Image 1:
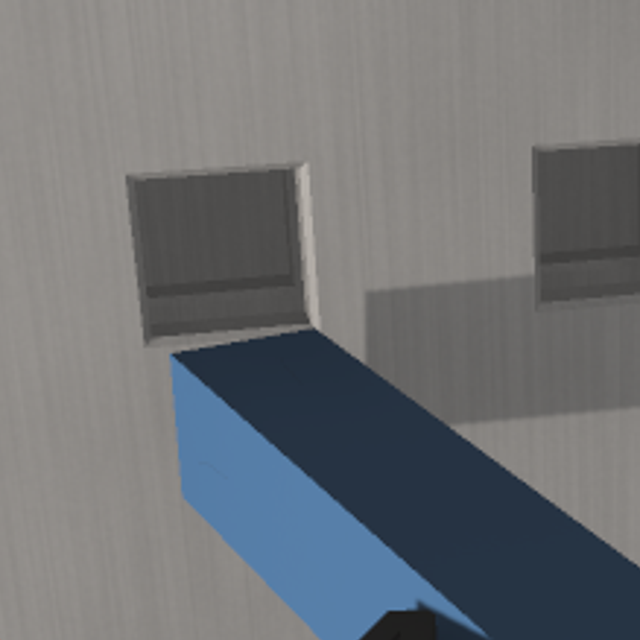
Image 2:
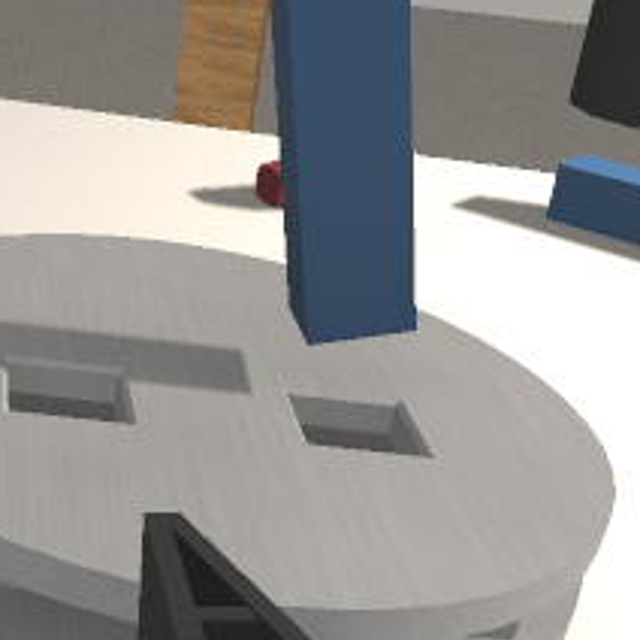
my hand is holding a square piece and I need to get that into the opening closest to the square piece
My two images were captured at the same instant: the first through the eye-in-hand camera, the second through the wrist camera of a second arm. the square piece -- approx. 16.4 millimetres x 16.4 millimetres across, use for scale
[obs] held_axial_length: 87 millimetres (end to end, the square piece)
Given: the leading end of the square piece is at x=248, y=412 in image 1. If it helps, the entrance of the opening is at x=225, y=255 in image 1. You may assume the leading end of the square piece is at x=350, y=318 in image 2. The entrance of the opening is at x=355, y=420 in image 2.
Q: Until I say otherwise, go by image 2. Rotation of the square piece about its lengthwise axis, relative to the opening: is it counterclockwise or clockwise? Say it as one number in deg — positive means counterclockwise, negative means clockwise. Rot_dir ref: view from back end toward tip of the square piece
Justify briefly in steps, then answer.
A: Across its tip, its midline runs from x=298, y=326 to x=403, y=311
Matched to the opening, that would run from x=298, y=326 to x=402, y=311
So it's rolled about 1° clockwise
Answer: -1
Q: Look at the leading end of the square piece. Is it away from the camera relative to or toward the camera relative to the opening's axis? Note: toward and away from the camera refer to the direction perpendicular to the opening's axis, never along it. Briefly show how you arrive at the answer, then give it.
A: Image 2: tip at x=350, y=318, opening at x=355, y=420
Image 1: tip at x=248, y=412, opening at x=225, y=255
Let g be the gap along the axis, d the offset away from image 2's camera, and s the offset to the right in image 2
s ≈ -4.8 mm
In image 2 it looks 15.2 mm out along the axis: 0.91 g + 0.4 d = 15.2
In image 1 it looks 16.5 mm out along the axis: 0.28 g + 0.81 d - 0.51 s = 16.5
Solving: g = 10.7 mm, d = 13.6 mm
Answer: away
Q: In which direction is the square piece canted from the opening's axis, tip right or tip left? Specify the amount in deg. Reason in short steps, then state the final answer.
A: Tip at x=350, y=318
30 mm back along its center line: x=342, y=129
If it were straight, that would be at x=400, y=130
The difference has a component of 56.2 px left
At about 6.91 px/mm, that's 56.2 / 6.91 = 8.1 mm
Its back end leans asin(8.1 / 30) = 16° that way, so its tip points right
Answer: right, 16 degrees
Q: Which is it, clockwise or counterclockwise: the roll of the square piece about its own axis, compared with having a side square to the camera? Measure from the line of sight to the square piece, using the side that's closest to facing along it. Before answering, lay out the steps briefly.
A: Across its tip, its midline runs from x=298, y=326 to x=403, y=311
Square to the camera, that would run from x=297, y=322 to x=404, y=315
So it's rolled about 11° counterclockwise
Answer: counterclockwise
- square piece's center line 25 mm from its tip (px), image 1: x=345, y=496
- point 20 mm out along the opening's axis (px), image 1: x=244, y=309
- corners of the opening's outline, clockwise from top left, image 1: x=134, y=181, x=300, y=169, x=312, y=325, x=152, y=340
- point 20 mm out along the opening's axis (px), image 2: x=389, y=298
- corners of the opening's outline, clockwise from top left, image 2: x=287, y=389, x=397, y=401, x=427, y=454, x=309, y=441
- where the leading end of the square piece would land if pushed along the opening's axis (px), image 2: x=334, y=380
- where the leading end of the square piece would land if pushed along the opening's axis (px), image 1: x=238, y=379
